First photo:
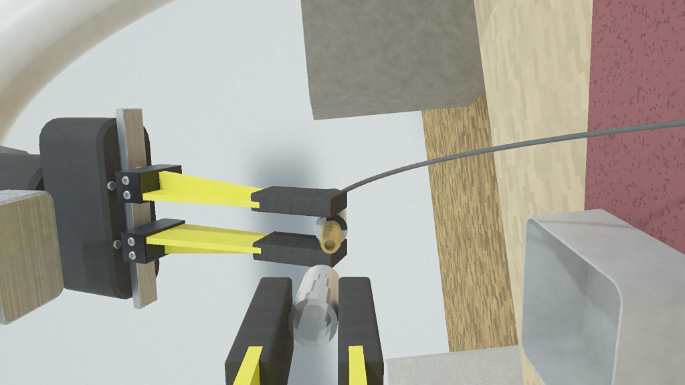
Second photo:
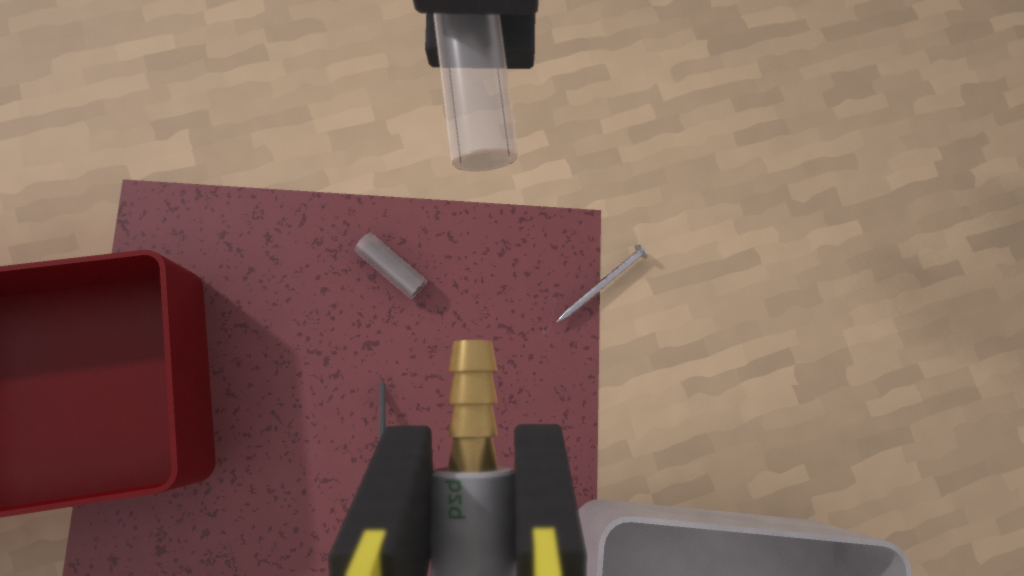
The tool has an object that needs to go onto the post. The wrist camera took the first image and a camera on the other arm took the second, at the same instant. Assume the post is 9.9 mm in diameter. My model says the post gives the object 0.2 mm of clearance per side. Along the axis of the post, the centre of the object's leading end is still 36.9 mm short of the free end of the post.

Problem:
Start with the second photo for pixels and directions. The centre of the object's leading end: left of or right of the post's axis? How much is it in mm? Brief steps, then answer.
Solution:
Leading end at (485, 161), post at (472, 341)
Gap along the axis ≈ 36.9 mm
Pushed straight on, it lands at (486, 340)
Its miss has a component of 13.8 px right
Scale that way ≈ 5.01 px/mm
Offset = 13.8 / 5.01 = 2.8 mm
Answer: right, 2.8 mm
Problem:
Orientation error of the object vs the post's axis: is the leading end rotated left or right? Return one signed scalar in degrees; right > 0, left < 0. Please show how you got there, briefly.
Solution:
Leading end at (485, 161)
30 mm back along its center line: (468, 25)
If it were straight, that would be at (484, 25)
The difference has a component of 16.4 px left
At about 4.72 px/mm, that's 16.4 / 4.72 = 3.5 mm
Its rear end leans asin(3.5 / 30) = 7° that way, so its leading end points right
Answer: 7
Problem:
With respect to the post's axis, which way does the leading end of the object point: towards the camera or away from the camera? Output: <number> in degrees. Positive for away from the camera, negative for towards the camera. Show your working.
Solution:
Leading end at (485, 161)
30 mm back along its center line: (468, 25)
If it were straight, that would be at (484, 25)
The difference has a component of 1.2 px towards the camera
At about 2.5 px/mm, that's 1.2 / 2.5 = 0.5 mm
Its rear end leans asin(0.5 / 30) = 1° that way, so its leading end points away from the camera
Answer: 1
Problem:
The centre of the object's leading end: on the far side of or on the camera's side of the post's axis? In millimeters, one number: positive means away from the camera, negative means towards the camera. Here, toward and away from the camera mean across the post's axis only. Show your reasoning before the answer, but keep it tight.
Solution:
The second photo: leading end at (485, 161), post at (472, 341)
The first photo: leading end at (321, 283), post at (330, 245)
Let g be the gap along the axis, d the offset away from the second photo's camera, and s the offset to the right in the second photo
s ≈ 2.8 mm
In the second photo it looks 37.0 mm out along the axis: 1.0 g - 0.07 d = 37.0
In the first photo it looks -2.0 mm across the axis (right is positive): 0.99 d + 0.12 s = -2.0
Solving: g = 36.8 mm, d = -2.4 mm
Answer: -2.4
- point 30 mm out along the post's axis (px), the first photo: (328, 269)
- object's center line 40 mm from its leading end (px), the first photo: (312, 322)
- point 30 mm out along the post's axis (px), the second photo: (472, 197)
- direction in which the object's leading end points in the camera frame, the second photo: [0.13, 0.98, -0.13]
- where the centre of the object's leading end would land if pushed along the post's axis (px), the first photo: (324, 251)
